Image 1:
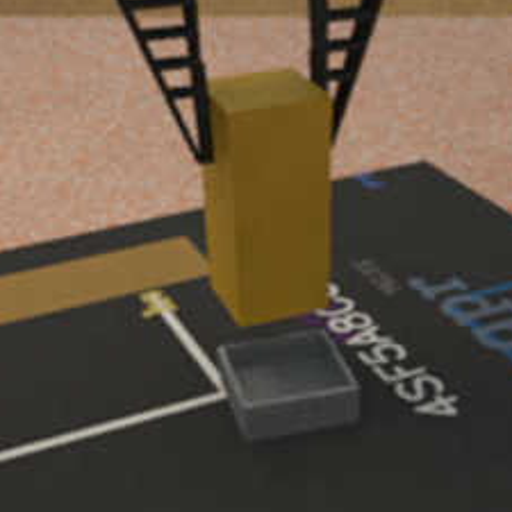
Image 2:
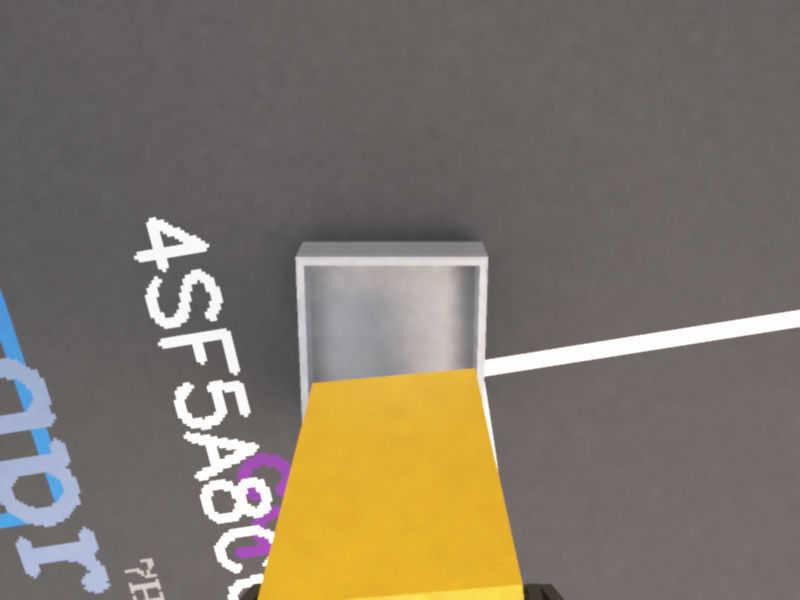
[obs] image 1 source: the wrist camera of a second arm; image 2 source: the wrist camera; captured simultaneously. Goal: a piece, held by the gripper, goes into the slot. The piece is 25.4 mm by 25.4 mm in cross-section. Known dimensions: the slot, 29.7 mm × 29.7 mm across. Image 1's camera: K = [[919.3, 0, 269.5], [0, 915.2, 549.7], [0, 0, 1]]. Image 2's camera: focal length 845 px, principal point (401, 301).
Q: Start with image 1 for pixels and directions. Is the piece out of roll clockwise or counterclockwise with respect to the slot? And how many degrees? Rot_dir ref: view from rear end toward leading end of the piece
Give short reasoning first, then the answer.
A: Across its leading end, its midline runs from (225, 306) to (311, 288)
Matched to the slot, that would run from (223, 304) to (312, 290)
So it's rolled about 6° counterclockwise
=> counterclockwise, 6 deg
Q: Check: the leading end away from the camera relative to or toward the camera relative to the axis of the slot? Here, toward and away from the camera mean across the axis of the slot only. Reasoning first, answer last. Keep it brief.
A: Image 1: leading end at (268, 297), slot at (286, 365)
Image 2: leading end at (401, 448), slot at (392, 348)
Let g be the gap along the axis, d the offset away from image 1's camera, and s the offset to the right in image 1
s ≈ -4.4 mm
In image 1 it looks 18.8 mm out along the axis: 0.85 g + 0.53 d + 0.01 s = 18.8
In image 2 it looks 16.0 mm out along the axis: 0.36 g + 0.91 d - 0.2 s = 16.0
Solving: g = 15.7 mm, d = 10.4 mm
=> away
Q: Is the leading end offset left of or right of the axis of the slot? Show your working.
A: Leading end at (268, 297), slot at (286, 365)
Gap along the axis ≈ 15.7 mm
Pushed straight in, it lands at (270, 346)
Its miss has a component of 15.5 px left
Scale that way ≈ 3.52 px/mm
Offset = 15.5 / 3.52 = 4.4 mm
=> left
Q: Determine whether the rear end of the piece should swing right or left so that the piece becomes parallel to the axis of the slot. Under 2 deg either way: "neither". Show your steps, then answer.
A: Leading end at (268, 297)
50 mm back along its center line: (261, 106)
If it were straight, that would be at (261, 106)
The difference has a component of 0.0 px right
At about 4.18 px/mm, that's 0.0 / 4.18 = 0.0 mm
Its rear end leans asin(0.0 / 50) = 0° that way
=> neither
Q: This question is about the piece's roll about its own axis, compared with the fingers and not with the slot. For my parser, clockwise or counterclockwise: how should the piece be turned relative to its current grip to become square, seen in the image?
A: clockwise
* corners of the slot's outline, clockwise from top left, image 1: (223, 347), (321, 331), (353, 385), (247, 403)
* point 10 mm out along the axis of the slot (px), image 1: (285, 334)
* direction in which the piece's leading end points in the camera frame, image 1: [0.03, 0.73, 0.69]
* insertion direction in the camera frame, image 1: [0.03, 0.73, 0.69]
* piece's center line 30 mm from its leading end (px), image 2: (401, 560)
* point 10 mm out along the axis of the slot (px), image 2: (391, 369)
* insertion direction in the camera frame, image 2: [0.00, -0.30, 0.95]
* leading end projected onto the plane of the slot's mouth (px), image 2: (401, 407)
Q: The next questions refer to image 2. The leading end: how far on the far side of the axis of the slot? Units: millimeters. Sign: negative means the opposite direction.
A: 11.2
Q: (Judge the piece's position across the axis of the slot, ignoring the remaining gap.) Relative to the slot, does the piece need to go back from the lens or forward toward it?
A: Forward toward the lens, 11.2 mm.
